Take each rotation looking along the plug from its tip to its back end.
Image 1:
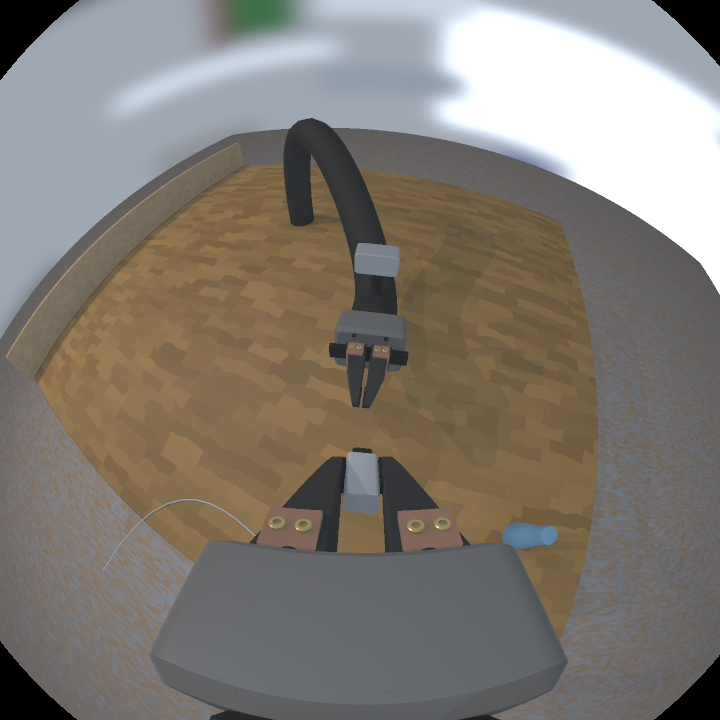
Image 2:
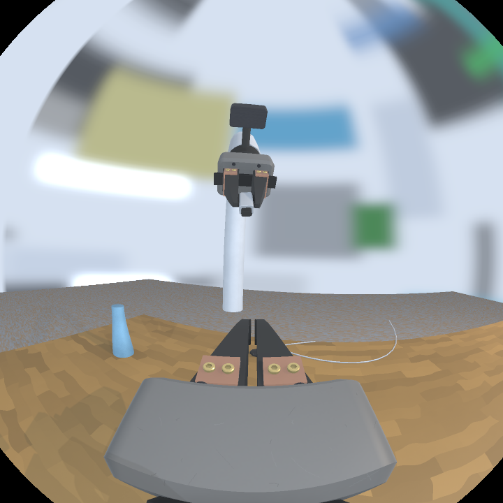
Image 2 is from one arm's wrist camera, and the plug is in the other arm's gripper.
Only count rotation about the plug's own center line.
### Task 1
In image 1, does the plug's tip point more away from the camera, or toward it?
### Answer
Away

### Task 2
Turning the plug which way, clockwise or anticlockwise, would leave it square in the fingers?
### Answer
Clockwise

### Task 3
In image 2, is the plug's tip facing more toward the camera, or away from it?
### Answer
Toward
